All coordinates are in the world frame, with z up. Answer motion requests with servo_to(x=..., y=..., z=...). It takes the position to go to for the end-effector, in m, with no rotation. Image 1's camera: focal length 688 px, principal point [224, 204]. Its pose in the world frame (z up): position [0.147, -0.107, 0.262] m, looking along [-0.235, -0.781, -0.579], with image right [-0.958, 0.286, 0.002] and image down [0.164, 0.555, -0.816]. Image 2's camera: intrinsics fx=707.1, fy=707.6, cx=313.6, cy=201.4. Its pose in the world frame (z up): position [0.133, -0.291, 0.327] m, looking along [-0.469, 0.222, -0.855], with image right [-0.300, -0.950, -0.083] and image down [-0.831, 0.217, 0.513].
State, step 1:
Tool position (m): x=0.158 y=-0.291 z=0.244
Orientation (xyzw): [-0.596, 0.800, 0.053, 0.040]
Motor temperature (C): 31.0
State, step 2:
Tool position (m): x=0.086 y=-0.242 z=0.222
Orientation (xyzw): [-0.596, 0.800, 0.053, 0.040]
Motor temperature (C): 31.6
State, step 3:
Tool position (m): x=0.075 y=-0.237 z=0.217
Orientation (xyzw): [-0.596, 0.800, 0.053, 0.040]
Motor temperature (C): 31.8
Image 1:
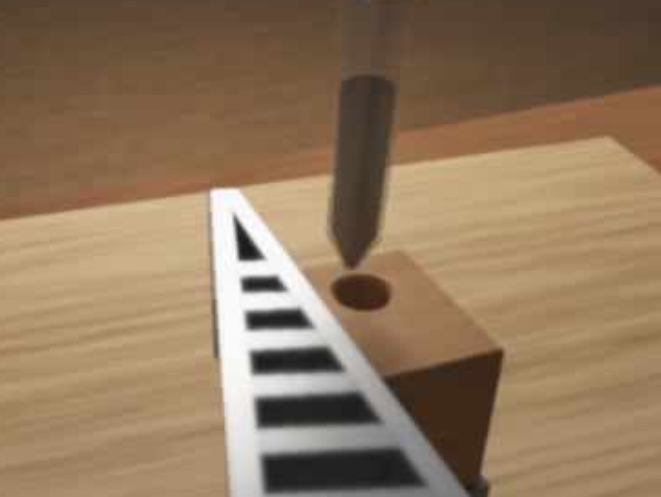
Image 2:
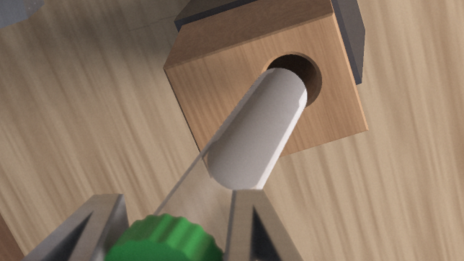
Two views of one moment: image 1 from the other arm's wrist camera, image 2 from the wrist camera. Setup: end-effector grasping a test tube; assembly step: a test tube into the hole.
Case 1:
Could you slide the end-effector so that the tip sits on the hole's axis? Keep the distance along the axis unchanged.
servo_to(x=0.071, y=-0.236, z=0.217)
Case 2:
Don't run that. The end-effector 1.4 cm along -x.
servo_to(x=0.061, y=-0.237, z=0.217)
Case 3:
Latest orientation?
[-0.596, 0.800, 0.053, 0.040]
